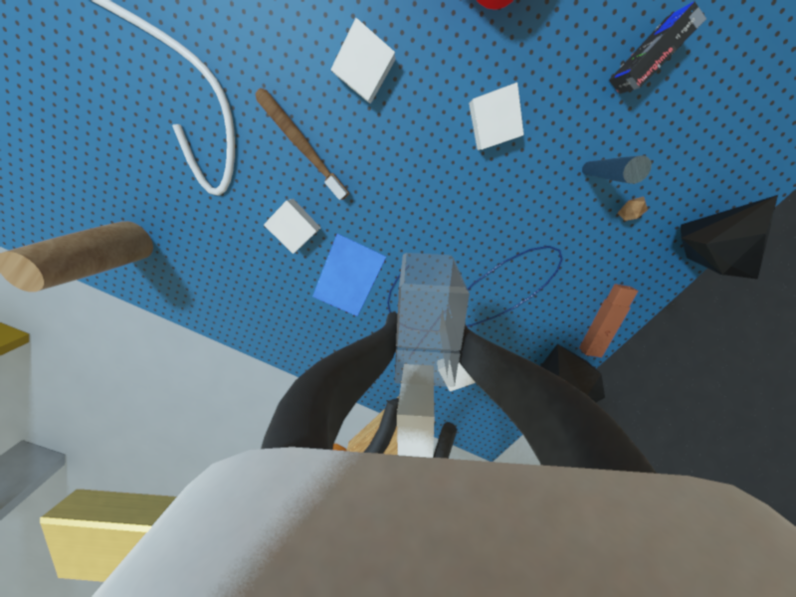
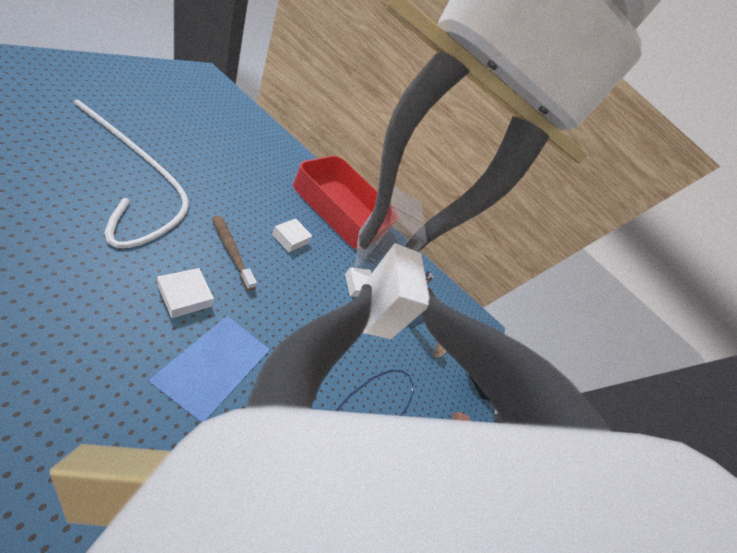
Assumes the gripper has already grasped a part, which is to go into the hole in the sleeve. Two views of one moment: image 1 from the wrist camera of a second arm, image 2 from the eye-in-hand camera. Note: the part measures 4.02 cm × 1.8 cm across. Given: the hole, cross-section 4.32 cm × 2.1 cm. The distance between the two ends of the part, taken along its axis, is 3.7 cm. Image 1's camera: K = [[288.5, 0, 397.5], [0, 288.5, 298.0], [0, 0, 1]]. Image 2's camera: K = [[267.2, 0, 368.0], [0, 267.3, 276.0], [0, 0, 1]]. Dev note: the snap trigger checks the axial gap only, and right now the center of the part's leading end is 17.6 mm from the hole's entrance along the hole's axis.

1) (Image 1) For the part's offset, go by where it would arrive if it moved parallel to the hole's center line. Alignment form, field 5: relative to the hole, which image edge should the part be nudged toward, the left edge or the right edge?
Right edge

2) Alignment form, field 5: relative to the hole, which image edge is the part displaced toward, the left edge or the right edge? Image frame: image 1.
Left edge

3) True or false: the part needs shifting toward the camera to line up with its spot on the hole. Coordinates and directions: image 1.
False

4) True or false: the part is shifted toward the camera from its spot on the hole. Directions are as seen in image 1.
True

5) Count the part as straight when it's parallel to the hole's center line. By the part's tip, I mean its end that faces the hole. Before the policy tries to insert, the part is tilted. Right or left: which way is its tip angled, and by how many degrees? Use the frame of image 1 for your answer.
Left, 4 degrees

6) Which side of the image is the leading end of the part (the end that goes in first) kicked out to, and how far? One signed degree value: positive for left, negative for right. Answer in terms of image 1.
4°

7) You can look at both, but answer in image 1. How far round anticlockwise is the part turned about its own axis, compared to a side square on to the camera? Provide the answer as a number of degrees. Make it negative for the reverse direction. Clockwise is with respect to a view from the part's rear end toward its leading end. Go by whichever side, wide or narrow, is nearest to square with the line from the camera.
2

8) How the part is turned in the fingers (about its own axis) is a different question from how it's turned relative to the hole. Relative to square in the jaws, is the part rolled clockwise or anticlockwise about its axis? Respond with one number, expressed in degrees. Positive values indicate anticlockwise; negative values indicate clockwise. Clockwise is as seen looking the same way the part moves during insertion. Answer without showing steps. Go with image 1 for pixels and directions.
-25

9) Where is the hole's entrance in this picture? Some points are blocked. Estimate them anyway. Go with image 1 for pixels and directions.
(422, 353)

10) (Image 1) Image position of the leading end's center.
(417, 387)

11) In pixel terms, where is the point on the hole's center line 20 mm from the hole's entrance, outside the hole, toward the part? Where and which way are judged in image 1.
(420, 382)

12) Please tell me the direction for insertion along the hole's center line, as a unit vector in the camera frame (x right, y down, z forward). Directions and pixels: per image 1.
[0.04, -0.91, -0.41]

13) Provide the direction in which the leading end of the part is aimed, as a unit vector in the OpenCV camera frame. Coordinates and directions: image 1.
[-0.02, -0.92, -0.40]

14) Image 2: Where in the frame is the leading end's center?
(391, 269)

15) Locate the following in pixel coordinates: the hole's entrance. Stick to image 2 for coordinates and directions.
(388, 257)

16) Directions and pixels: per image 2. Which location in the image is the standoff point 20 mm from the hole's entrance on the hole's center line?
(387, 278)

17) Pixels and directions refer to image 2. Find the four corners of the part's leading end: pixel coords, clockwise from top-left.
(394, 243), (420, 253), (387, 290), (364, 283)

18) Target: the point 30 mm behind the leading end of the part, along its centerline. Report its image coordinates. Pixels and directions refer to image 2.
(393, 308)

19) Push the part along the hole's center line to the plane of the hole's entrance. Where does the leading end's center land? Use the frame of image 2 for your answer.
(391, 250)

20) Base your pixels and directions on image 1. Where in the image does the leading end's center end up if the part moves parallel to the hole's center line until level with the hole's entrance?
(419, 360)

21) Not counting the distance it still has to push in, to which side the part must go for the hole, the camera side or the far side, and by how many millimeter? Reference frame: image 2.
To the far side, 7 mm.
